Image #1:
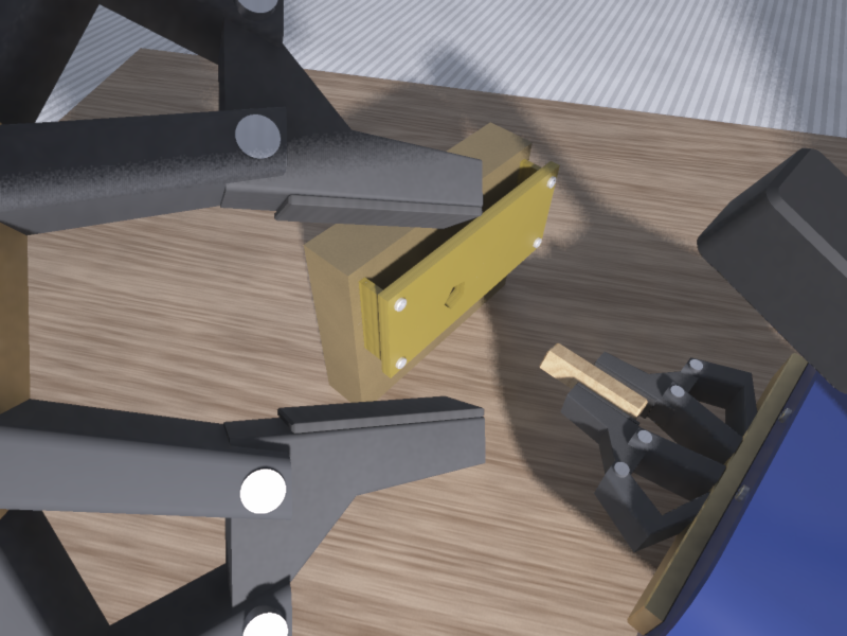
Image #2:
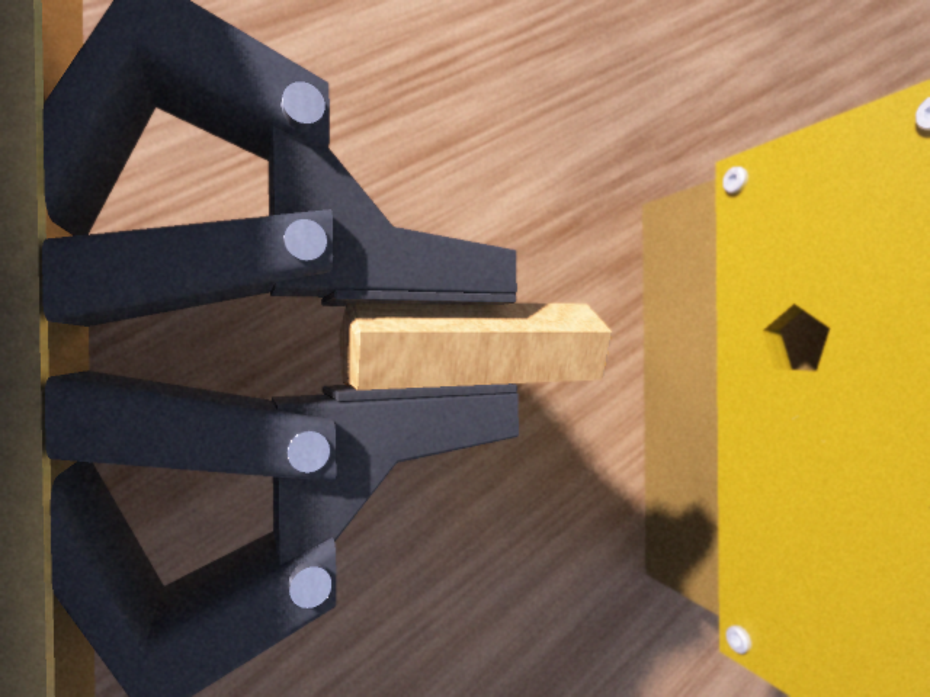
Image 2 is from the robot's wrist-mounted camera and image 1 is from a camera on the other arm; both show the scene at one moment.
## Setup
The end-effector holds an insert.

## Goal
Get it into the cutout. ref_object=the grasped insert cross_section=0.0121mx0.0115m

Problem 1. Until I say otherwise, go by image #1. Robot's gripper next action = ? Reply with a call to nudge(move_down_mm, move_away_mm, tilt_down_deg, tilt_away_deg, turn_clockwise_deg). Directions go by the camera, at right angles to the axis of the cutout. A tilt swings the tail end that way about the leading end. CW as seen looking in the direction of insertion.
nudge(0.0, -0.5, 0, 0, 0)
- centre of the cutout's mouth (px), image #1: (455, 295)
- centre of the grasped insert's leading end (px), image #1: (547, 356)
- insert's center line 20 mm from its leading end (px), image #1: (594, 386)
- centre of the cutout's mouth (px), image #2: (794, 341)
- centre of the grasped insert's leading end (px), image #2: (590, 345)
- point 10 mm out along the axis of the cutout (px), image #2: (755, 341)
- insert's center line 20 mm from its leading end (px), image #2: (472, 346)
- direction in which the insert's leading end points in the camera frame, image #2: [0.93, -0.01, 0.38]
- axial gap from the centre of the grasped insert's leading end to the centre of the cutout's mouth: 44.9 mm
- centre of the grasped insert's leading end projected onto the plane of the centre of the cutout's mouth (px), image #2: (792, 342)
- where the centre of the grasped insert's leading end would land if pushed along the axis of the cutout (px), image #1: (455, 295)
